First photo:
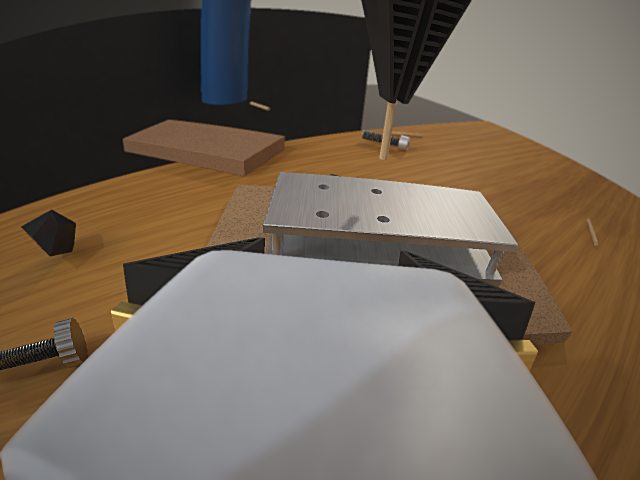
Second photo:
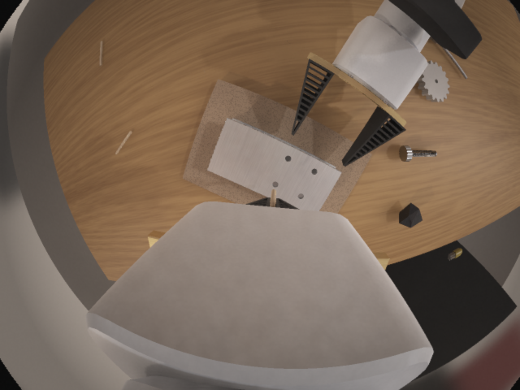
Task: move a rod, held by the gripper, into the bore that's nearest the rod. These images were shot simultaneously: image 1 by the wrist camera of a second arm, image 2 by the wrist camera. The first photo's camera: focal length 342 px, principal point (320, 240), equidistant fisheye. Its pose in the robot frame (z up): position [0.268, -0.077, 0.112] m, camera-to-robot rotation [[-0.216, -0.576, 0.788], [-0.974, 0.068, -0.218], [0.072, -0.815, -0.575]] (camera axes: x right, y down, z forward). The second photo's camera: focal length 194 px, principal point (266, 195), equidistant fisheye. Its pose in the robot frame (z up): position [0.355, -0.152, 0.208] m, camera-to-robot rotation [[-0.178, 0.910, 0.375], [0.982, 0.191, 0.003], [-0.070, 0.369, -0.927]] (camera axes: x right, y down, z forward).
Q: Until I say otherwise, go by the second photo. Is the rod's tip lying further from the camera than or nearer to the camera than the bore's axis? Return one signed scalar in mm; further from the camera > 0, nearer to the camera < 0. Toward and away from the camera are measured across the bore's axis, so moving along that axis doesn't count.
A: 0

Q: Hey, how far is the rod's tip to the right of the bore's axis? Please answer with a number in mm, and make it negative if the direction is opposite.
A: -1

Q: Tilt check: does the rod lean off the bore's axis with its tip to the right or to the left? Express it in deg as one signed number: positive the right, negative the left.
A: 0

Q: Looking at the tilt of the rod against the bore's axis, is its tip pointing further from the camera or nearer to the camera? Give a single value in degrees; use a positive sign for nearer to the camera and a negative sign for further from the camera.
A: 0

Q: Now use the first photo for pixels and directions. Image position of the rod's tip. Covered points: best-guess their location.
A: (383, 158)

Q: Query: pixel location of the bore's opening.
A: (376, 191)

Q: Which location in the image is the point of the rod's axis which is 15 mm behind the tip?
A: (387, 129)

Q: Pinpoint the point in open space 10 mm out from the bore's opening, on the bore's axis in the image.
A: (379, 173)

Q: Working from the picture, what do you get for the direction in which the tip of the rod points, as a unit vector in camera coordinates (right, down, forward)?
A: [-0.07, 0.81, 0.58]

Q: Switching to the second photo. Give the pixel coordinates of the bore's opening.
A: (275, 184)

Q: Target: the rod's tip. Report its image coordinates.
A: (273, 191)

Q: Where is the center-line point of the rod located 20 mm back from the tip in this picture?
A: (273, 200)

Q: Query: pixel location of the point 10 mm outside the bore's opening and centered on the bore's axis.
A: (275, 188)

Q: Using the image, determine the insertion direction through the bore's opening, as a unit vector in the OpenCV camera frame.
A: [0.07, -0.37, 0.93]

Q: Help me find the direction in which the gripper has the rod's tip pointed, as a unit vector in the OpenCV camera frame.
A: [0.07, -0.36, 0.93]

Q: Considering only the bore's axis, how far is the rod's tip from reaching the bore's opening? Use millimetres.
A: 18 mm

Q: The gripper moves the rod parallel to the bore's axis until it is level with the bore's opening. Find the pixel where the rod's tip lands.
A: (274, 184)

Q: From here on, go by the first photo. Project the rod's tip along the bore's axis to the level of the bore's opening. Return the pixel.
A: (377, 191)
